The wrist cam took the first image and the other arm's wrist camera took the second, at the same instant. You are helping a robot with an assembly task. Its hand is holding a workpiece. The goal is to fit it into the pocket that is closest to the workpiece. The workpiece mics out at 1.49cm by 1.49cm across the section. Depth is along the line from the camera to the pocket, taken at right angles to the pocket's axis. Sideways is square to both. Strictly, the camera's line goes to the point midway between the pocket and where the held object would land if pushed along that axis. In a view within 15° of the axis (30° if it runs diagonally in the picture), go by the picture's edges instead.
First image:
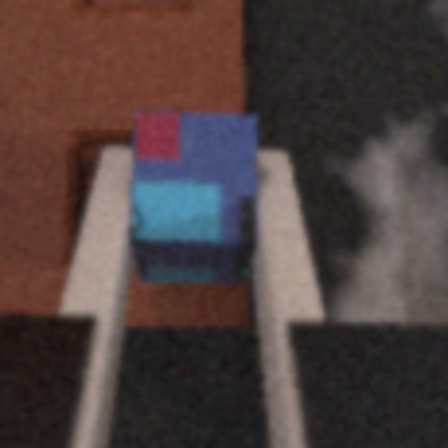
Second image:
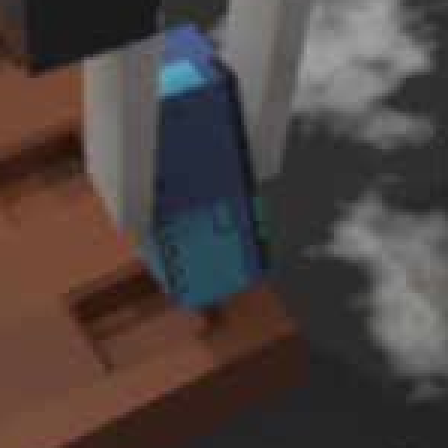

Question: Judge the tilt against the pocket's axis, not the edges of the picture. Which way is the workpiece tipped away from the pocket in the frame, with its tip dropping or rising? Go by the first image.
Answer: dropping
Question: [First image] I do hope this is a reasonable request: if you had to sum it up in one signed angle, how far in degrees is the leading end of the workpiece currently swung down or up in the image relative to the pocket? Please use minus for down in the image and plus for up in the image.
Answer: -4°
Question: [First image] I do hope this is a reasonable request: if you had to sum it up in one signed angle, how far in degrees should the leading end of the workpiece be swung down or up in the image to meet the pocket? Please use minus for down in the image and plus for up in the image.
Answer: +4°
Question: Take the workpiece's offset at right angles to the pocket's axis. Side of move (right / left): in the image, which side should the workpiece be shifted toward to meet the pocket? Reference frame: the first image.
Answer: Left
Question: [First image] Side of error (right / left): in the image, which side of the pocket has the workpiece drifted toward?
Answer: Right
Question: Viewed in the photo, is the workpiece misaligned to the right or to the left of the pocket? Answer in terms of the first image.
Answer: Right
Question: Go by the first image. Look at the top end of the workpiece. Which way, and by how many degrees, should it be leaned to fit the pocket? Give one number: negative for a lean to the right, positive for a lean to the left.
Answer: +3°
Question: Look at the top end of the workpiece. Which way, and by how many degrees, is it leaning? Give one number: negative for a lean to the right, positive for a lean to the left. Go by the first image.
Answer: -3°
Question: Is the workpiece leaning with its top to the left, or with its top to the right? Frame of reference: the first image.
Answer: Top to the right
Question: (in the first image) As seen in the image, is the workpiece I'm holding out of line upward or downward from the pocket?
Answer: downward
